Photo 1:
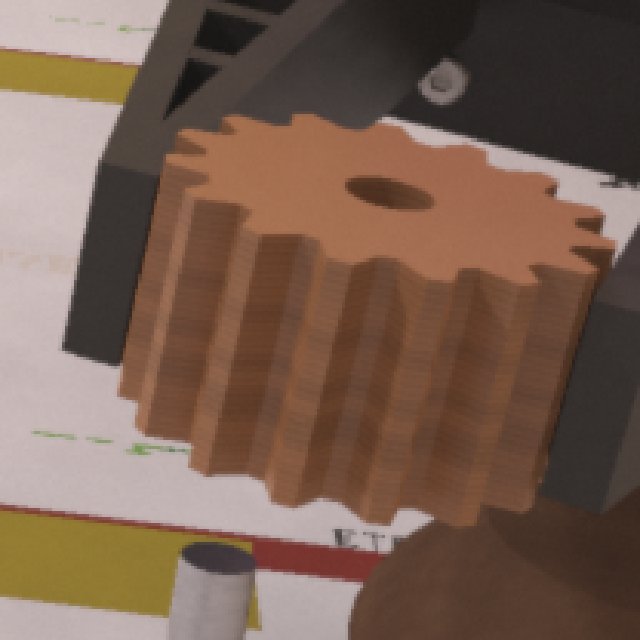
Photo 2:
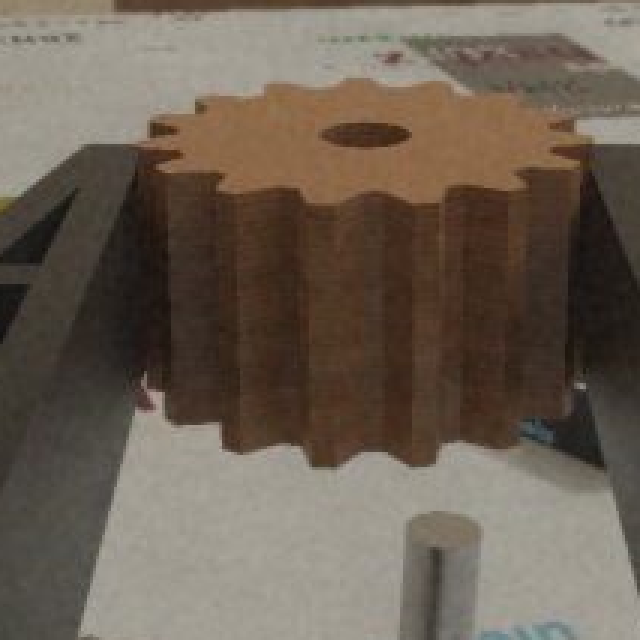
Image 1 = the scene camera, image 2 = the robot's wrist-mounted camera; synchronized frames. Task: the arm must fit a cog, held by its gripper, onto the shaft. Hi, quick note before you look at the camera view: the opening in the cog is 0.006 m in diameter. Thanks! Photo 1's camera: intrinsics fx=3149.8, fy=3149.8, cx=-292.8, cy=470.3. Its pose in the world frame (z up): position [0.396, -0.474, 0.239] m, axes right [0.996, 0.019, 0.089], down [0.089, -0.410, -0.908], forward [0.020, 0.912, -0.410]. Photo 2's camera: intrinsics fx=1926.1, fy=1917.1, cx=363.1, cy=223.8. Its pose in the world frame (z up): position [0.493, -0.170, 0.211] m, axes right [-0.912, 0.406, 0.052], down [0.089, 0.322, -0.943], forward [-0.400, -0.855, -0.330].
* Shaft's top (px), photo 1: [219, 558]
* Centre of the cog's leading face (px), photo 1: [333, 426]
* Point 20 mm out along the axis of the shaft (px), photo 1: [265, 290]
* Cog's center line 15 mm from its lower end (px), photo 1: [383, 220]
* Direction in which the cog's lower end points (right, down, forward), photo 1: [-0.13, 0.89, 0.43]
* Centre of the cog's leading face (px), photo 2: [364, 373]
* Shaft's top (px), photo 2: [443, 530]
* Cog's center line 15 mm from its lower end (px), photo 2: [364, 161]
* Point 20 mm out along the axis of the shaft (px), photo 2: [463, 262]
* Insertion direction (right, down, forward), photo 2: [-0.05, 0.94, 0.33]
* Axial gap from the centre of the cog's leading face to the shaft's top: 12 mm
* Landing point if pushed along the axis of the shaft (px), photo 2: [356, 526]
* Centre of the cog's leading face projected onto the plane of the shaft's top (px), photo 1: [304, 580]
